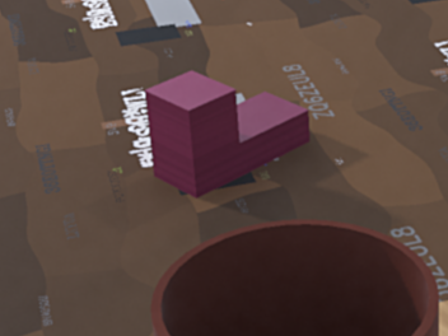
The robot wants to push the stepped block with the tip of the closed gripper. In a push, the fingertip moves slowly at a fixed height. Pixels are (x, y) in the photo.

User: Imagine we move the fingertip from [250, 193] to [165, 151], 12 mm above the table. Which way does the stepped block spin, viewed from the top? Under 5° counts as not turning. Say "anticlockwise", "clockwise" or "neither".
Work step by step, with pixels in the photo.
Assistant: In the photo, it goes mostly left.
The center of mass is at [217, 133]. Projected to the push's height, it's at [218, 142].
The push's line passes below the center of mass.
Pushing left, below the center of mass, turns it clockwise.
Answer: clockwise
